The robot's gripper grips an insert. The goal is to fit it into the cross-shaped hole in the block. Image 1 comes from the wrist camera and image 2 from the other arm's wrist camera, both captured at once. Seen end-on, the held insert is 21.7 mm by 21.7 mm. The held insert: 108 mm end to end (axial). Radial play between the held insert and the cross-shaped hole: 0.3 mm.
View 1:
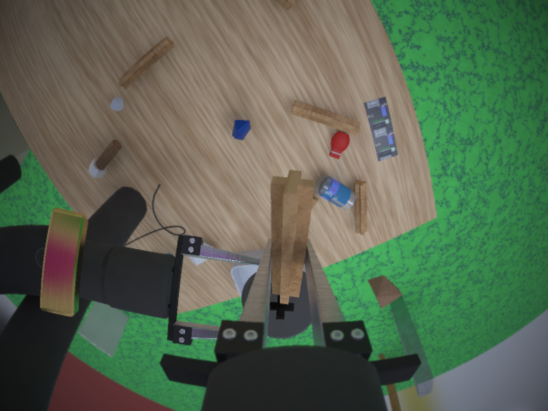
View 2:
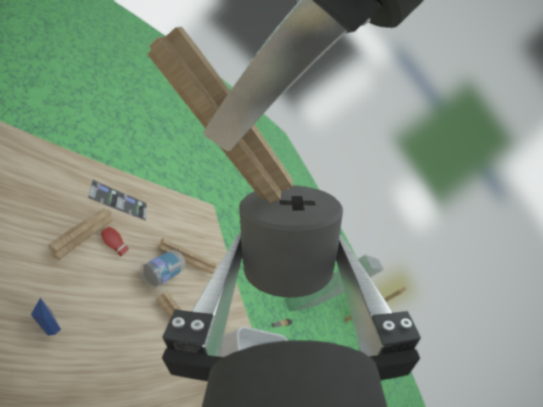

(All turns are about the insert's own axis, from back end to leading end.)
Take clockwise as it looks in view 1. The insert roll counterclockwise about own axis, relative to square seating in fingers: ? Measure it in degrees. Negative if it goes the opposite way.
-8
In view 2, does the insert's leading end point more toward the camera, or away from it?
away
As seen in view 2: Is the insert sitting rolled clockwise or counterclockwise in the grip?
clockwise
